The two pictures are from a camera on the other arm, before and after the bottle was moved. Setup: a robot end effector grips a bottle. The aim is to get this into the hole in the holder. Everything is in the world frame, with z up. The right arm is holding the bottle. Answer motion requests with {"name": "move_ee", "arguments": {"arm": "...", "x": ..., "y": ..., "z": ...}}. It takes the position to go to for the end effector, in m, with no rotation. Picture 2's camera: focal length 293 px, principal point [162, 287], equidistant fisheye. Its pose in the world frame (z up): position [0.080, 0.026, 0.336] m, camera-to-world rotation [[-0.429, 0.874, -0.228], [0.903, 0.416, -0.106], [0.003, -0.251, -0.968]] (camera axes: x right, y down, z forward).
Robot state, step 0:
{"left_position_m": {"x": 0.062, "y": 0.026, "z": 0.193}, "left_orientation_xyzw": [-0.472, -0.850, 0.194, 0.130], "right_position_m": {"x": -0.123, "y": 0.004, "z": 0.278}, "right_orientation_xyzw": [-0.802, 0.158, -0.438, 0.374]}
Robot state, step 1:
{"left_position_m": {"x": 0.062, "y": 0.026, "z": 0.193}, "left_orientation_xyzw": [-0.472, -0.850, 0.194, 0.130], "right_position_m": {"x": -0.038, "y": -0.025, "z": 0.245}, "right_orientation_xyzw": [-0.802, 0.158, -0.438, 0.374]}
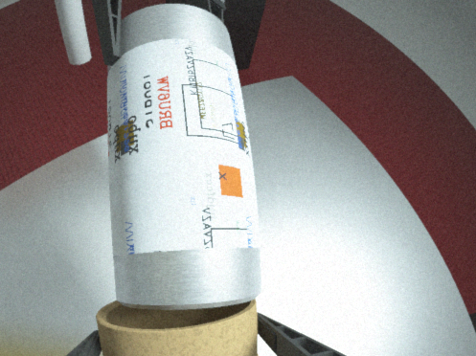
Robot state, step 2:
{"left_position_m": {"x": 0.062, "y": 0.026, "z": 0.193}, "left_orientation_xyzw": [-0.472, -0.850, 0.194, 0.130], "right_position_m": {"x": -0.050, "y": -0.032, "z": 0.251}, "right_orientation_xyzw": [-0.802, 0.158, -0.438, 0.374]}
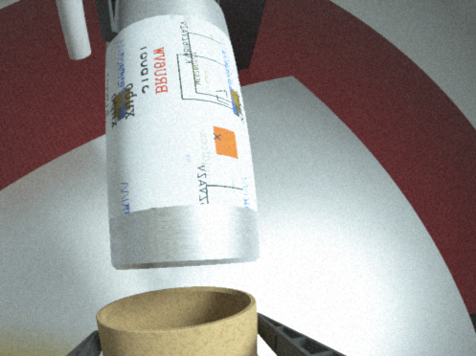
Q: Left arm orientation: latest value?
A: [-0.472, -0.850, 0.194, 0.130]
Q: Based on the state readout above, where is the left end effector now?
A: {"x": 0.062, "y": 0.026, "z": 0.193}
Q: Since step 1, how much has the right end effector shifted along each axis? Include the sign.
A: {"x": -0.012, "y": -0.007, "z": 0.006}
